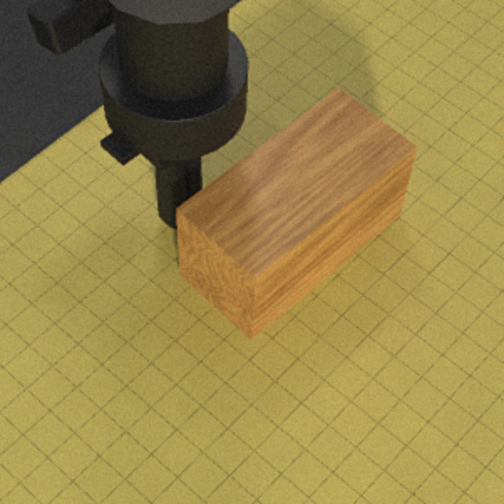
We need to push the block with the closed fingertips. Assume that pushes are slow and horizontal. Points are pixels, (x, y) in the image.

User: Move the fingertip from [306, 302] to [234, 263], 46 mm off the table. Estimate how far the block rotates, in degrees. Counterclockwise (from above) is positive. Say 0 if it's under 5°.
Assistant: -23
